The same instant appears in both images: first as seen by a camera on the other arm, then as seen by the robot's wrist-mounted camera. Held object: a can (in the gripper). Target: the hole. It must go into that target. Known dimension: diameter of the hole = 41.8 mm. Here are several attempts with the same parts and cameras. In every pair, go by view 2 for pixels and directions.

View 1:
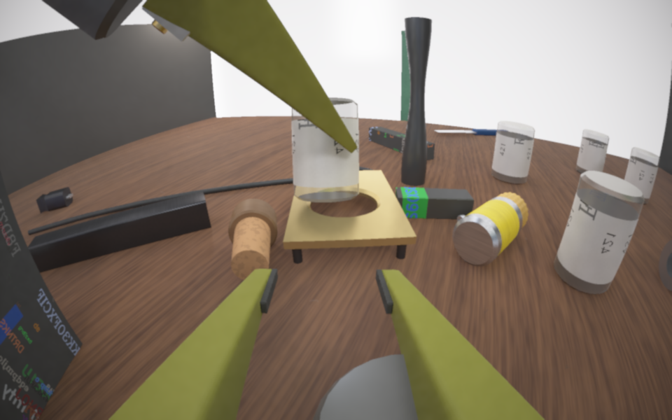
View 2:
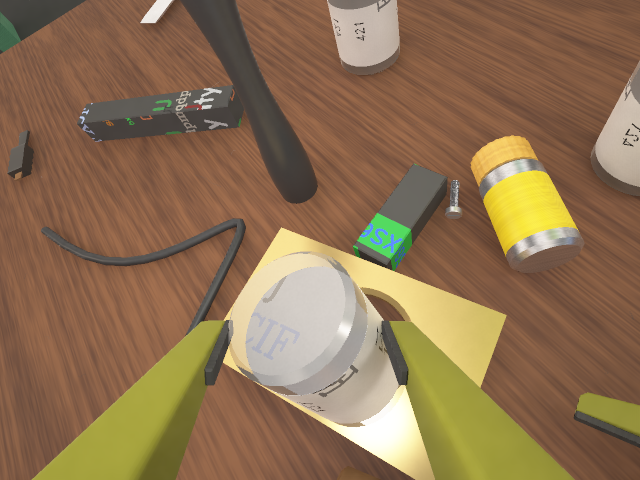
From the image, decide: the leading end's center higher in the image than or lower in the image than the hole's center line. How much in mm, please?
lower, 12 mm

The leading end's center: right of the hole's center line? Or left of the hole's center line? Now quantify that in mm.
0 mm

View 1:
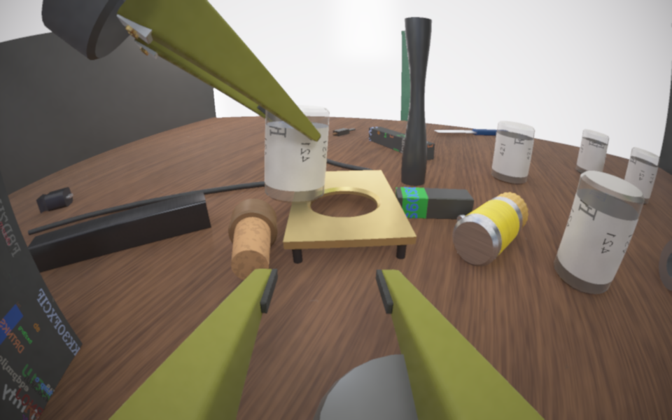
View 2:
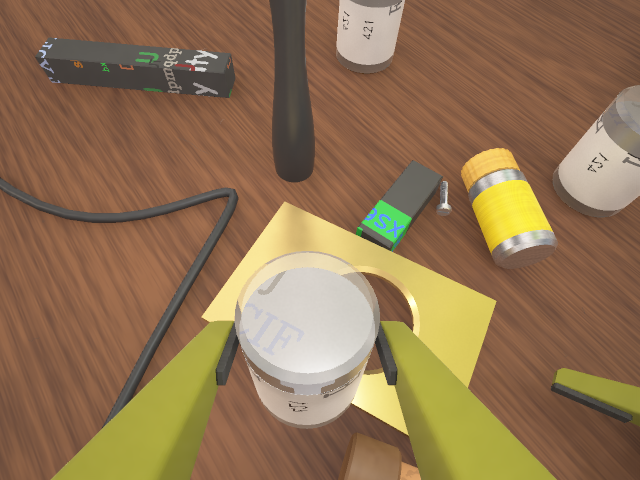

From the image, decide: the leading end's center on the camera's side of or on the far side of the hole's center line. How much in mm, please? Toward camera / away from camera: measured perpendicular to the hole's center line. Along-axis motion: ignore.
camera's side, 28 mm

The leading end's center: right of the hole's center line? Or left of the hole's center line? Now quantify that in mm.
left, 16 mm

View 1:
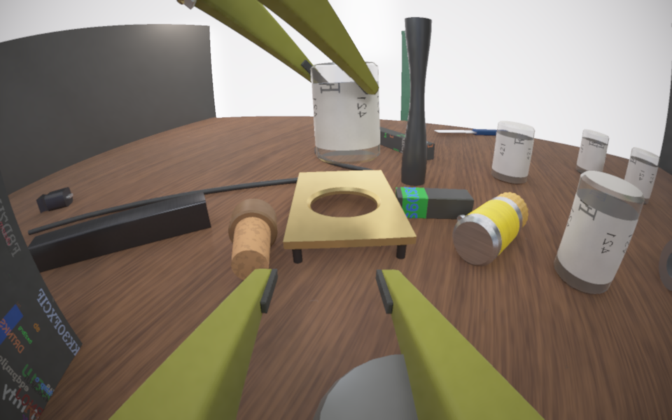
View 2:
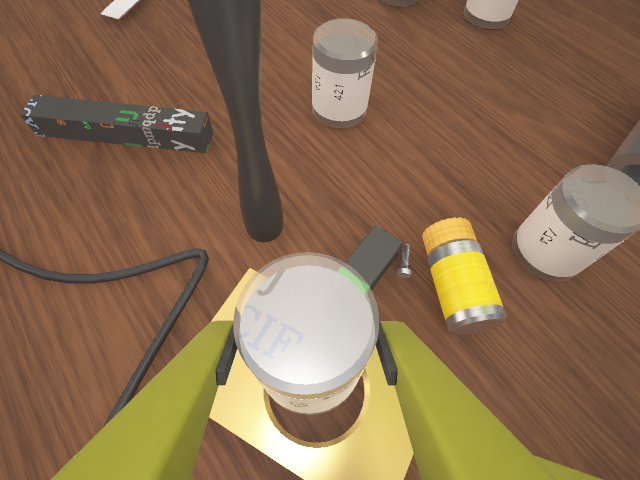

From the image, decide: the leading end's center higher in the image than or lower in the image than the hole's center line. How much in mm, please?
higher, 5 mm

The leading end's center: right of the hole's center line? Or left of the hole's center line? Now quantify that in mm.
left, 3 mm

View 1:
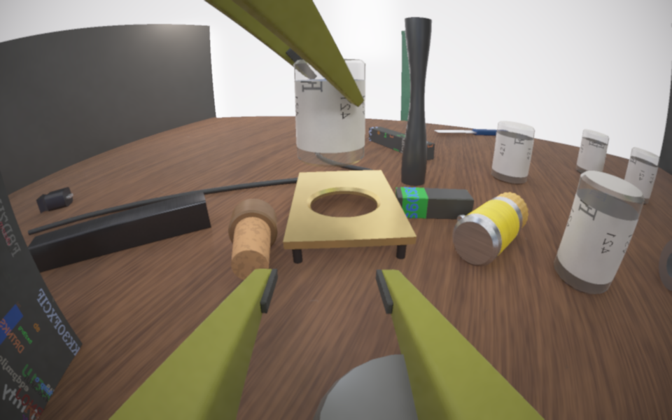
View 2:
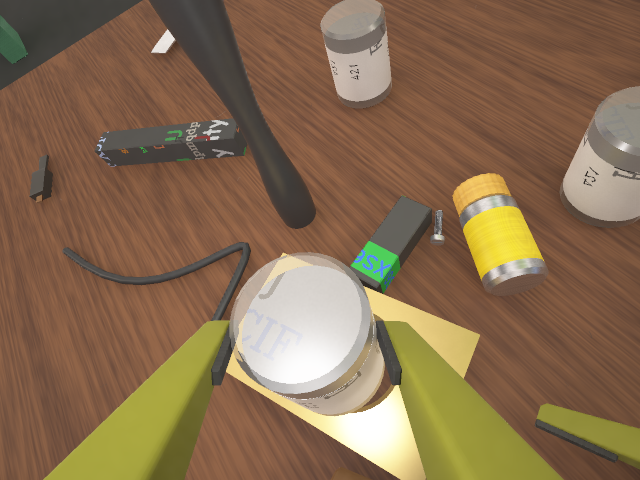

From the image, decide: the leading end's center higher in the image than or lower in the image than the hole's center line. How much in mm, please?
lower, 8 mm

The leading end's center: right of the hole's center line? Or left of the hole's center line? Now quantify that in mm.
left, 1 mm

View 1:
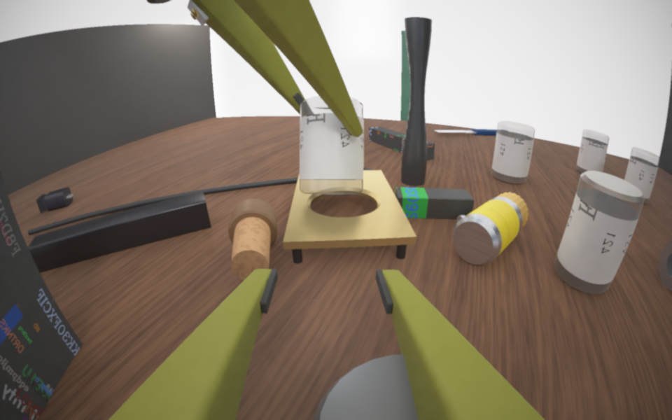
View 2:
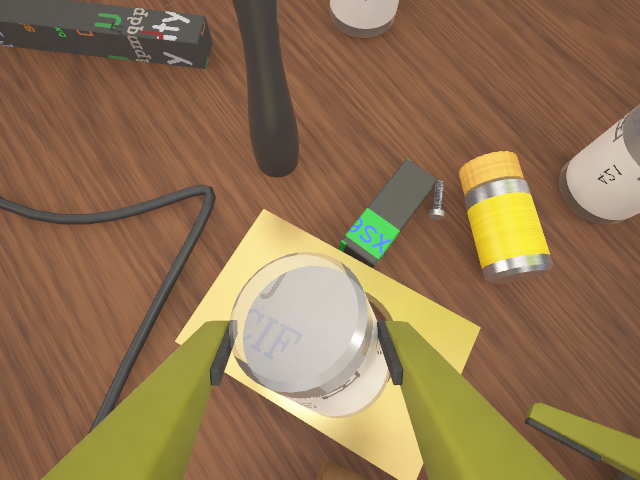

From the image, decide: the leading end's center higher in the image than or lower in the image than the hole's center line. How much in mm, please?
lower, 8 mm

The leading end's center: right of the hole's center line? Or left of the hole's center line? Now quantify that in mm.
left, 1 mm
